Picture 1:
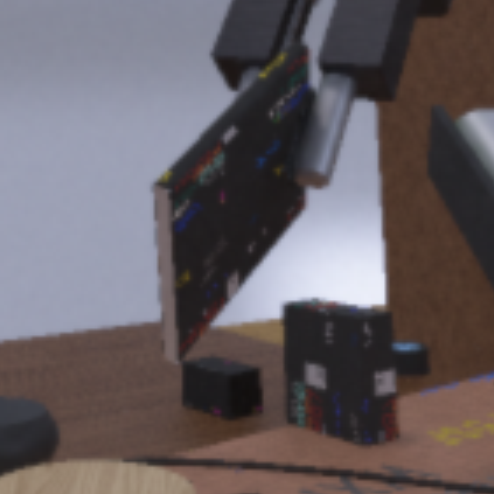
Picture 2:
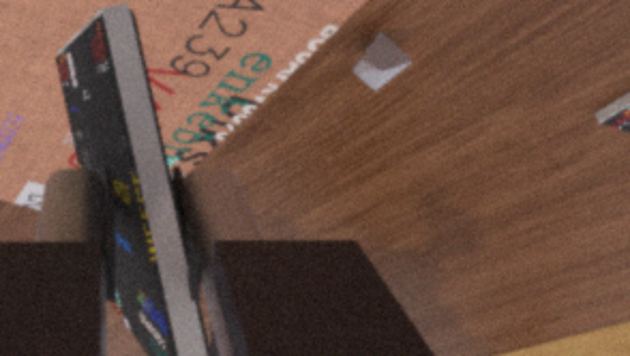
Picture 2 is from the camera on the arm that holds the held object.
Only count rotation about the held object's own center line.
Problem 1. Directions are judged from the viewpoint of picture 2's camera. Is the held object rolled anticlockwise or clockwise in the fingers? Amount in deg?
anticlockwise, 12.5°

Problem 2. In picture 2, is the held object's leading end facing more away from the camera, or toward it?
away

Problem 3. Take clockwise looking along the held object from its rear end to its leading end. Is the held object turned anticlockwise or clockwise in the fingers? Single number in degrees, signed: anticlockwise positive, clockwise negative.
12.5

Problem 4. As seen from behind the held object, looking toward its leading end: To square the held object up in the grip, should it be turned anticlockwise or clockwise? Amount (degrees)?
clockwise, 12.5°

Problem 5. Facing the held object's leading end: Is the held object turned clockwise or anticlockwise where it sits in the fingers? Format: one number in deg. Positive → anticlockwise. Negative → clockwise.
-12.5
